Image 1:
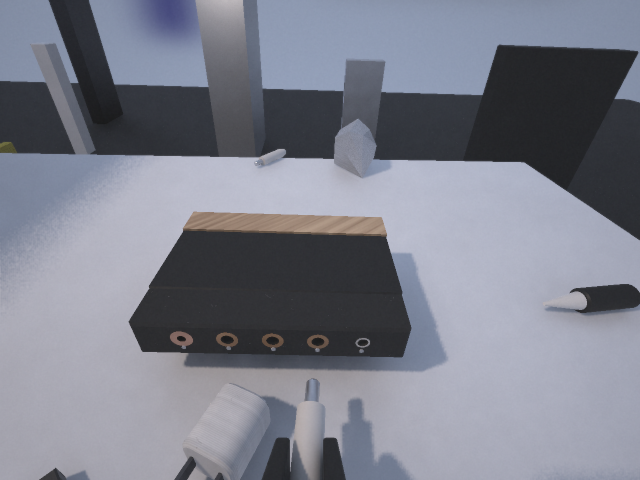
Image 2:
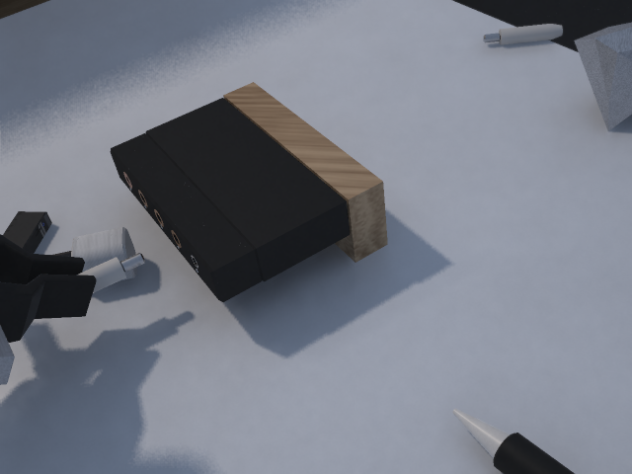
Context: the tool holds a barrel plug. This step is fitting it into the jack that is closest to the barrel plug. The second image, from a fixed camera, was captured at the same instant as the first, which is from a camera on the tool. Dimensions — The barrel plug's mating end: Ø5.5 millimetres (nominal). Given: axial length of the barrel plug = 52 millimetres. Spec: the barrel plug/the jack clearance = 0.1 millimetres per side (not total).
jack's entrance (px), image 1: (317, 341)
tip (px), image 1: (313, 381)
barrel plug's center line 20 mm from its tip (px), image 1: (309, 434)
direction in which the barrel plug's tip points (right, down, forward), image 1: [0.05, -0.56, 0.83]
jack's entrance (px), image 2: (176, 238)
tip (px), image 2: (143, 257)
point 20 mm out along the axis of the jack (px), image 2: (137, 258)
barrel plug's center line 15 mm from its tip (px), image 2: (113, 271)
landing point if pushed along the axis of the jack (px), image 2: (176, 240)
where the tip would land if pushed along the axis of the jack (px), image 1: (313, 345)
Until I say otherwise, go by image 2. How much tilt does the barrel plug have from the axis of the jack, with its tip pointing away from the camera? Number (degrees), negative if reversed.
-2
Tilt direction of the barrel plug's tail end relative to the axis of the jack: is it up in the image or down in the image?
up
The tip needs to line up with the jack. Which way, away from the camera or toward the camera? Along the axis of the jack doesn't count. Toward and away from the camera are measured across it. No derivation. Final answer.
toward
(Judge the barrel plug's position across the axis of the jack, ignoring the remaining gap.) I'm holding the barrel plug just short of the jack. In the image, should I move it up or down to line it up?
up
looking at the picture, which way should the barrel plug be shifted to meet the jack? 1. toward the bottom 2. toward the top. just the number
2
